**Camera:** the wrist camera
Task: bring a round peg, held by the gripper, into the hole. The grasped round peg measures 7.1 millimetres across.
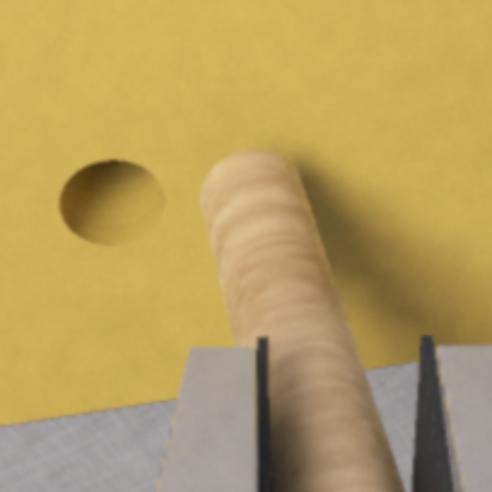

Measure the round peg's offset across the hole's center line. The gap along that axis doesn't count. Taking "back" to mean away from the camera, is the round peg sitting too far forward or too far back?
too far forward
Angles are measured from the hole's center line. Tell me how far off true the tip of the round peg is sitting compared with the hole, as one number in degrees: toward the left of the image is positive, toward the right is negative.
5°
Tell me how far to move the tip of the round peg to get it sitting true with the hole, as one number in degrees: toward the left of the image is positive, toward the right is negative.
-5°
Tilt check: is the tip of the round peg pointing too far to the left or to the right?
left
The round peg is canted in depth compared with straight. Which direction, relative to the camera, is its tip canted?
Away from the camera
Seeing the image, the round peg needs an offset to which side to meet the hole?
The left
